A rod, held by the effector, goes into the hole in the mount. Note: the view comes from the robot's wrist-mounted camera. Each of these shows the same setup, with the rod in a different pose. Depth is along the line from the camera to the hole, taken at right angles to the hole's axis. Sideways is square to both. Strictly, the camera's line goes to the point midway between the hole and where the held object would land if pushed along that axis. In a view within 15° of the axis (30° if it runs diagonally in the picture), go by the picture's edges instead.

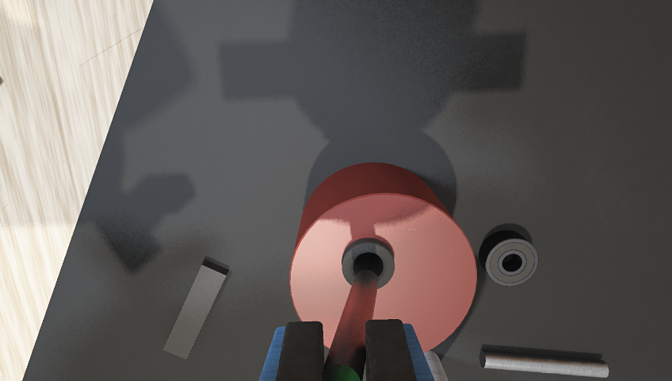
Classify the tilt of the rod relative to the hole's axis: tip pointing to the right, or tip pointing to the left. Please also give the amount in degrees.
Right, 7°

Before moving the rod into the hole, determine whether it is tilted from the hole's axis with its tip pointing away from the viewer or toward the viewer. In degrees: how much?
Away, 11°

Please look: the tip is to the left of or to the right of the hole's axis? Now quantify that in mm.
Left, 1 mm
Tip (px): (366, 281)
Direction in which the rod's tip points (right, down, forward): [0.16, -0.10, 0.98]
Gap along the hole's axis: 4 mm

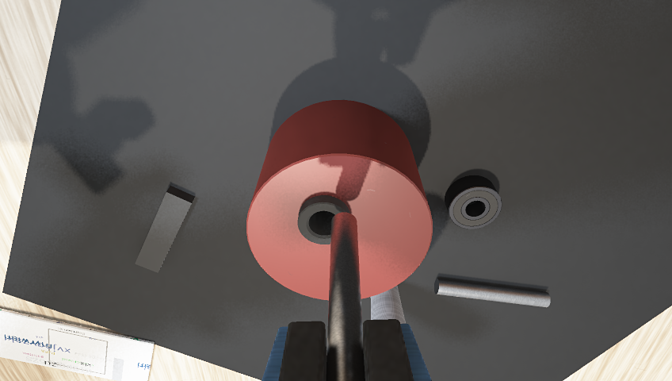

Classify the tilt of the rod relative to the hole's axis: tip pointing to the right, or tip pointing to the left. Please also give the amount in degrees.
0°

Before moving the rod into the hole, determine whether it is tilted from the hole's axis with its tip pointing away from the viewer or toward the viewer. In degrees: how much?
0°

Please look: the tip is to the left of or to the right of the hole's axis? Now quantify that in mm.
Right, 7 mm
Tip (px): (344, 222)
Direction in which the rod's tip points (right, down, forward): [0.02, -0.53, 0.85]
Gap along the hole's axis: 7 mm

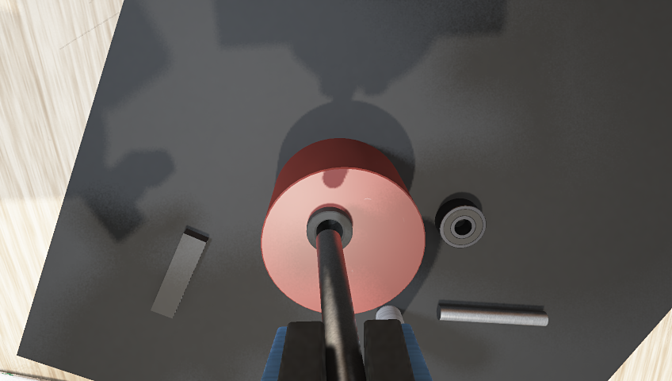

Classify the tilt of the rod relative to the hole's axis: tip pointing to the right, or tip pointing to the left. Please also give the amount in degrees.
Left, 3°

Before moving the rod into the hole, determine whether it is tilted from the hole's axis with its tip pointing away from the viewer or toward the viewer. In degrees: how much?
Toward, 4°

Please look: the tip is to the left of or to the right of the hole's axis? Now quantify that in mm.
Left, 1 mm
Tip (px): (328, 240)
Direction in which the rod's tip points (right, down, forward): [-0.08, -0.41, 0.91]
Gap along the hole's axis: 25 mm

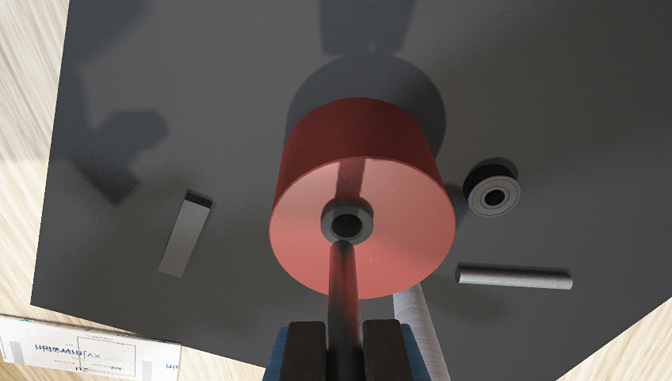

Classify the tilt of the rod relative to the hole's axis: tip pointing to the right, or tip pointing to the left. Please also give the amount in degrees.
0°

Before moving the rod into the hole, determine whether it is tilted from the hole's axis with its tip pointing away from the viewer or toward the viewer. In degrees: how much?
Away, 15°

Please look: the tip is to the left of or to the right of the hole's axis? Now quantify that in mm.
Left, 2 mm
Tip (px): (342, 251)
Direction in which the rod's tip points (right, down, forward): [0.01, -0.33, 0.95]
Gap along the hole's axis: 8 mm

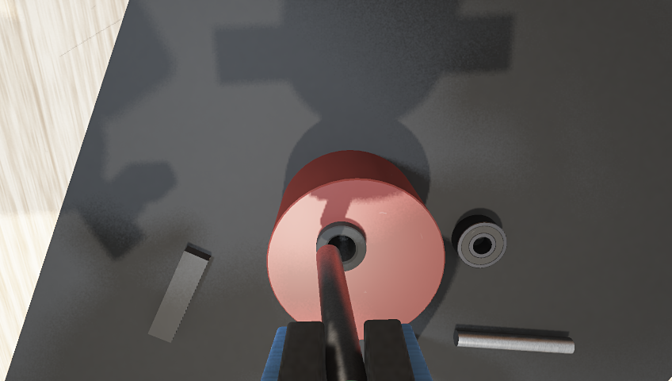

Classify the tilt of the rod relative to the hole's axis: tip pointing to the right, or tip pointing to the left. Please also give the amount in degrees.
Left, 3°

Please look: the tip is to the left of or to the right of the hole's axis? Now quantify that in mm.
Left, 5 mm
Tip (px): (328, 255)
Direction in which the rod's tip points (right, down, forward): [-0.08, -0.29, 0.95]
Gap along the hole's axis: 11 mm

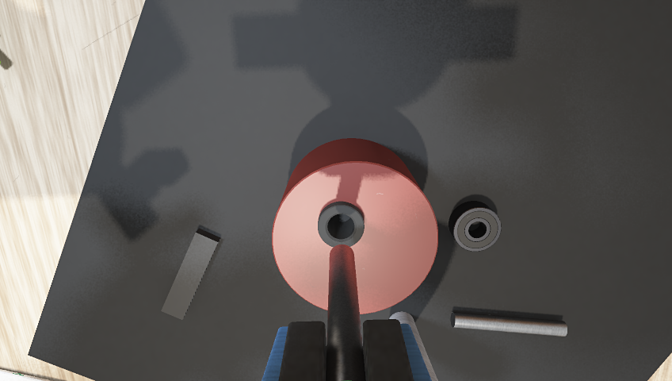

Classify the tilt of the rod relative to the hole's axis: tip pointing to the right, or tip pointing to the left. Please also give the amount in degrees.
0°

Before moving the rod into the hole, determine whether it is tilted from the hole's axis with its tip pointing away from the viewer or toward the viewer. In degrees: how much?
0°

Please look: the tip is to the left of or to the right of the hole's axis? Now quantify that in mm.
0 mm
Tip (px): (341, 255)
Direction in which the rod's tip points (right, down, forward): [0.01, -0.29, 0.96]
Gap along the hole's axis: 24 mm

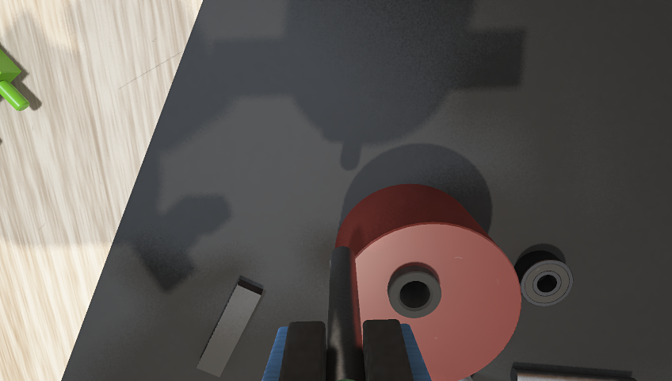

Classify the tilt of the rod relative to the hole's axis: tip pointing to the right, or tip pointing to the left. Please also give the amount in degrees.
0°

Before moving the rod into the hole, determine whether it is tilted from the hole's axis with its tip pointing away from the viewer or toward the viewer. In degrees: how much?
0°

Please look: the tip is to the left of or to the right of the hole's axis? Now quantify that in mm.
Left, 21 mm
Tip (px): (342, 257)
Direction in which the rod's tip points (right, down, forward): [0.01, -0.28, 0.96]
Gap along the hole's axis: 1 mm

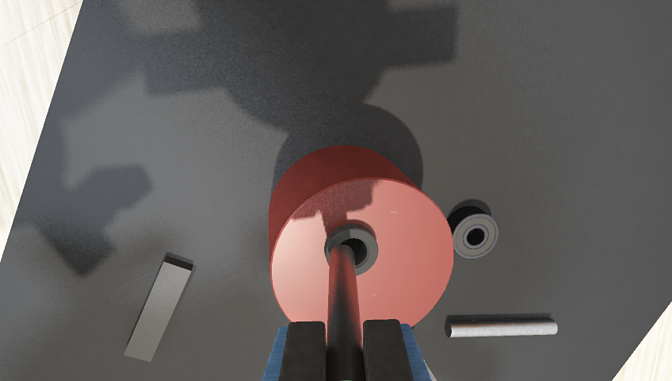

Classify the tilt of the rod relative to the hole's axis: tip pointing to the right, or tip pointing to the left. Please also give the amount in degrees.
Right, 8°

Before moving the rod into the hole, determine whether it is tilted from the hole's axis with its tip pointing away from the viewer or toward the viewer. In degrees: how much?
Away, 5°

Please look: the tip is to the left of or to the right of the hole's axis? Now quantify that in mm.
Left, 4 mm
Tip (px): (341, 255)
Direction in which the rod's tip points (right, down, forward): [0.01, -0.29, 0.96]
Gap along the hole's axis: 2 mm
